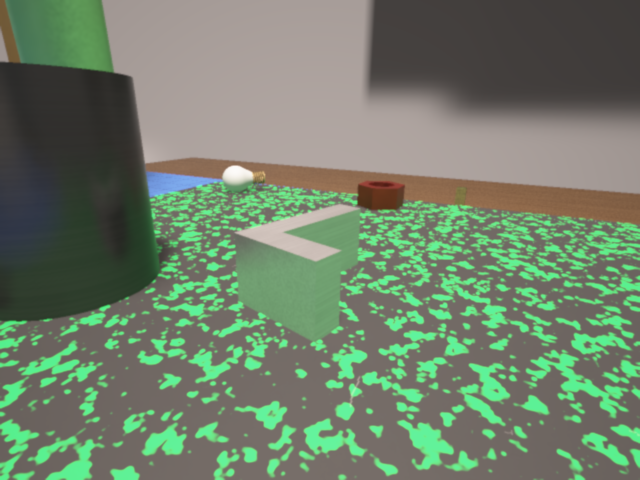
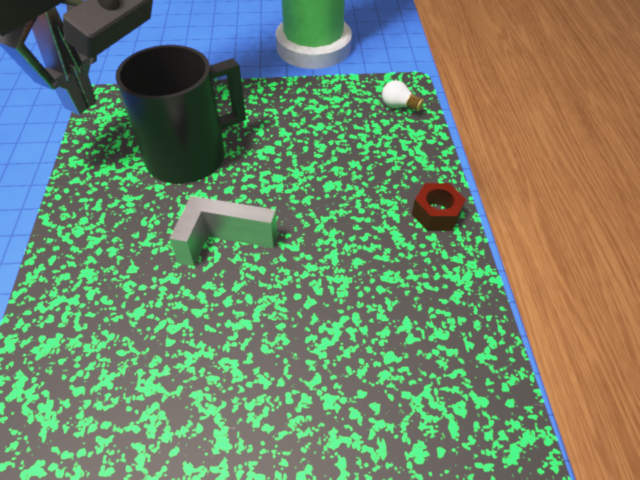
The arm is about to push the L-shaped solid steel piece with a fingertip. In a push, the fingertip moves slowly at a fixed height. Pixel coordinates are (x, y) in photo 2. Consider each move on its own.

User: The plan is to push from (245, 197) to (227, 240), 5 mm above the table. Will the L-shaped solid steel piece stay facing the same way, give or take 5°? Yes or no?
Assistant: No

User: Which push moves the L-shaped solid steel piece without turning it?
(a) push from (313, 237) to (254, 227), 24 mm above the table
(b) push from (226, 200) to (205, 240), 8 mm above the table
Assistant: (a)

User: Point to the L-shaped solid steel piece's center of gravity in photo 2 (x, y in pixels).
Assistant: (219, 226)

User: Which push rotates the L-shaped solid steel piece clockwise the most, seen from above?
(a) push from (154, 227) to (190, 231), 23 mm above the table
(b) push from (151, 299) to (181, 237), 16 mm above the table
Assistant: (b)
